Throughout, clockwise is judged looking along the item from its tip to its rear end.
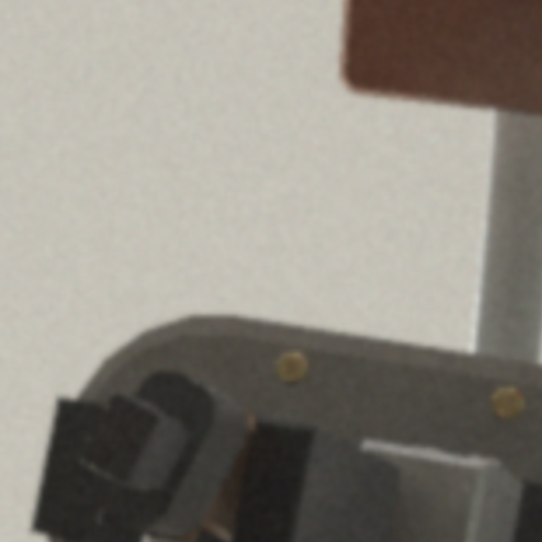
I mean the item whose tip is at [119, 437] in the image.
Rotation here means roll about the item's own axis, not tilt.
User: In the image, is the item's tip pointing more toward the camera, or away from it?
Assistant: Toward

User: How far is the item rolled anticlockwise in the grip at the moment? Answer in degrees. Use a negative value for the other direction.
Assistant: -17

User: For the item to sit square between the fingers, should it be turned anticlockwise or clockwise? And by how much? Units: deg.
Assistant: Anticlockwise, 17°
